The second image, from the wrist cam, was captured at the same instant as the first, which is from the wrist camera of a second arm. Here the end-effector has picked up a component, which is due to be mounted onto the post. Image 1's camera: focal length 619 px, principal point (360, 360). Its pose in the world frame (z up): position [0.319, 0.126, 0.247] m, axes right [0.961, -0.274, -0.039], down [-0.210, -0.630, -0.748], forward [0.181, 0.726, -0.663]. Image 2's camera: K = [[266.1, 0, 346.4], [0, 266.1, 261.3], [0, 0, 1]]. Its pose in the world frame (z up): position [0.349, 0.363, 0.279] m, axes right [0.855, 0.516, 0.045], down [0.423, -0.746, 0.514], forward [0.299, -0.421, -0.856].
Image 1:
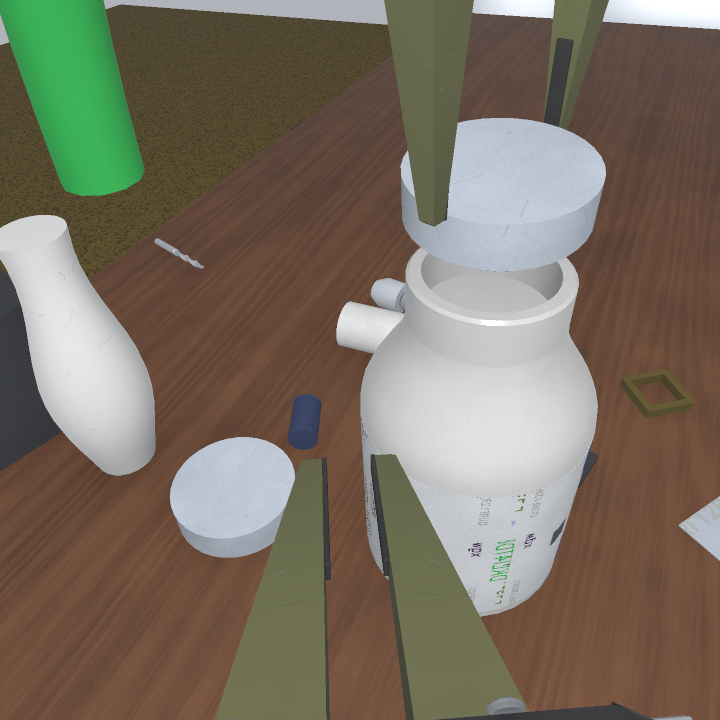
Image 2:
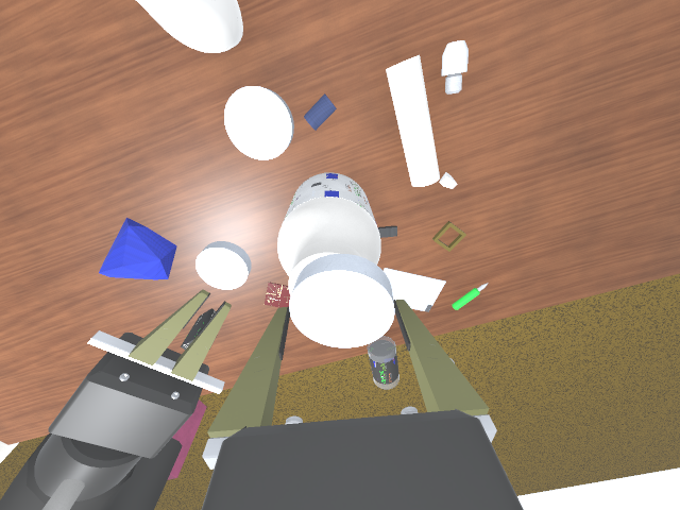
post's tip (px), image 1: (490, 270)
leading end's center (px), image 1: (495, 211)
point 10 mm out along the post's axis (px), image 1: (494, 242)
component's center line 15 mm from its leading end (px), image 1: (500, 167)
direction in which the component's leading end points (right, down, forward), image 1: [0.07, 0.67, 0.73]
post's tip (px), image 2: (329, 288)
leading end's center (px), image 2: (343, 294)
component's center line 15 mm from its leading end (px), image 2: (341, 312)
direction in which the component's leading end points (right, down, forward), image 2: [0.05, -0.55, 0.83]
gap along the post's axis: 0.0143 m
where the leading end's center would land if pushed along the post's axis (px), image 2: (342, 280)
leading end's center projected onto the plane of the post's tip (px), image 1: (491, 252)
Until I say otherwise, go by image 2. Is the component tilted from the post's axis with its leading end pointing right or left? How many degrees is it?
right, 6°
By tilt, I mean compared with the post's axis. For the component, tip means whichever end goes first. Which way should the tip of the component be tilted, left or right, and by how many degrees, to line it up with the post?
Left, 6 degrees
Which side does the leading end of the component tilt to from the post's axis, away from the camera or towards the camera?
towards
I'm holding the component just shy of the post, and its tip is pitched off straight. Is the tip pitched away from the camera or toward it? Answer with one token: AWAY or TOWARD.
TOWARD
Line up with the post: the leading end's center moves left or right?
left
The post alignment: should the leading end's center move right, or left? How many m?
left, 0.0088 m
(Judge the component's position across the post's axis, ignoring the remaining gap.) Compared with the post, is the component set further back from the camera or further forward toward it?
Further forward
